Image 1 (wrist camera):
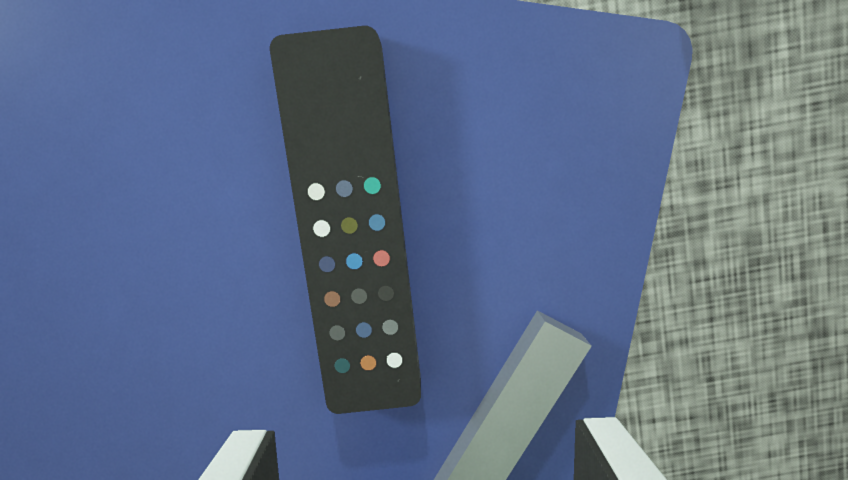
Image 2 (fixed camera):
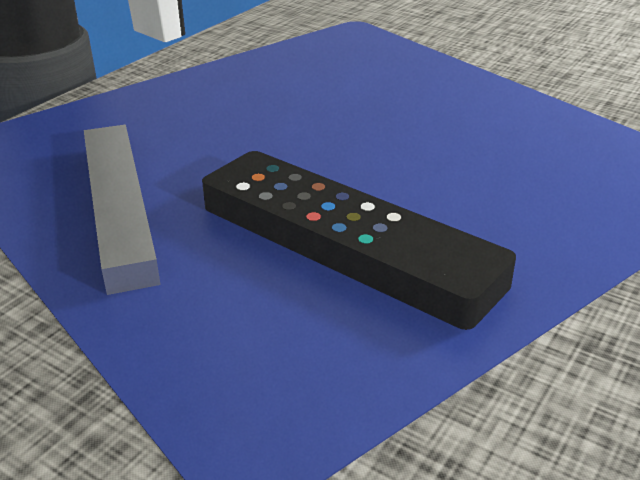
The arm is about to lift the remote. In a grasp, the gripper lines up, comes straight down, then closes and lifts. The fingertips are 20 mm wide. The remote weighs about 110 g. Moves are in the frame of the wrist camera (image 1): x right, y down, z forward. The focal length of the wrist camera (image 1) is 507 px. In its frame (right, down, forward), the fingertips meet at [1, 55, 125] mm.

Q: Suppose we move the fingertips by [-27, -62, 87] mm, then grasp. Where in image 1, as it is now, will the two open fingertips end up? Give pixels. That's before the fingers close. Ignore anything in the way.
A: [272, 225] and [447, 220]

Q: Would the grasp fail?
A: Yes
